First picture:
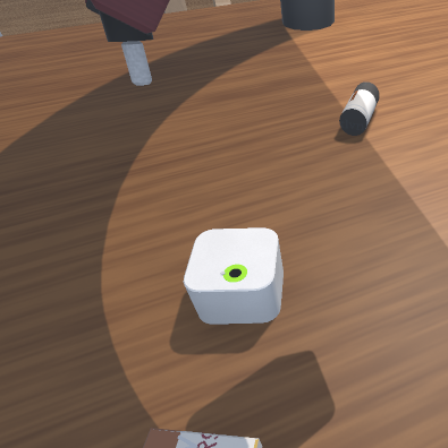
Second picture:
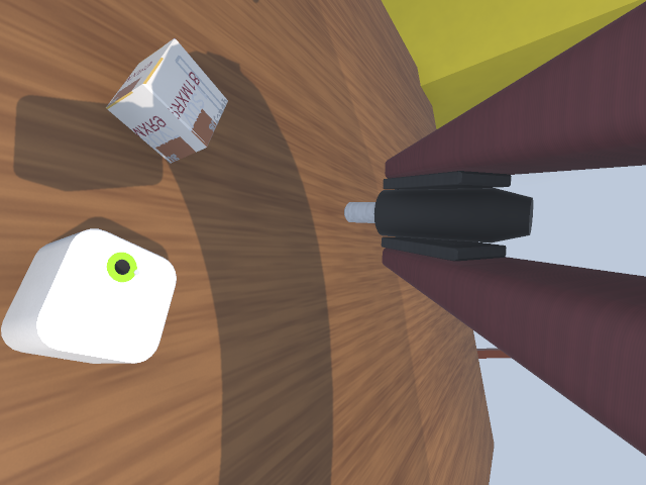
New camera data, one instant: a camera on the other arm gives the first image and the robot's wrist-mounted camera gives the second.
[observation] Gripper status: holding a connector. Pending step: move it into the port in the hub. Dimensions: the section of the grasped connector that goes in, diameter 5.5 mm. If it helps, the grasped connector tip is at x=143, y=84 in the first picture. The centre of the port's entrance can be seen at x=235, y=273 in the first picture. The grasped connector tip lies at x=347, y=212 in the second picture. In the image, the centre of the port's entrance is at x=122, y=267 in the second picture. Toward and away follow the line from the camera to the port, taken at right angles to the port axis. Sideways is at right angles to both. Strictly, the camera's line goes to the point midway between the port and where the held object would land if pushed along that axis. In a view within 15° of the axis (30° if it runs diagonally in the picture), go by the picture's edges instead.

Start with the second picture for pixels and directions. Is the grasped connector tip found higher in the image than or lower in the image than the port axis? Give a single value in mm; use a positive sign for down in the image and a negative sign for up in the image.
0.0

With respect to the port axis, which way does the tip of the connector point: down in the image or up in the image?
up

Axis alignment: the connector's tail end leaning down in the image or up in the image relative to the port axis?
down

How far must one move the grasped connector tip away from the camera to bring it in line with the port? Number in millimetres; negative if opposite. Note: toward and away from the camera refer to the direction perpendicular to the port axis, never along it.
-9.8

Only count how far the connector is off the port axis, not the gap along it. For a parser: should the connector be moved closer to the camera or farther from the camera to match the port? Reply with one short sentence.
It should be moved closer to the camera.

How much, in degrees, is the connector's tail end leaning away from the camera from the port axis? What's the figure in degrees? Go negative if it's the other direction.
-8

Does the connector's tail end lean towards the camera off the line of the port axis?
yes
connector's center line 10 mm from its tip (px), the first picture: x=132, y=44
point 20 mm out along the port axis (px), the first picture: x=226, y=242
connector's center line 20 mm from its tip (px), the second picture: x=418, y=213
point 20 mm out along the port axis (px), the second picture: x=155, y=258
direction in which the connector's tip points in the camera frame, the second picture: [-0.82, -0.07, 0.57]
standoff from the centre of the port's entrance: 90.4 mm
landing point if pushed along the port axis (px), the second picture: x=145, y=261
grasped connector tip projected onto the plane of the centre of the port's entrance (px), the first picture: x=216, y=282

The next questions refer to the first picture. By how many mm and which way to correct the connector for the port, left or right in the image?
9.5 mm right
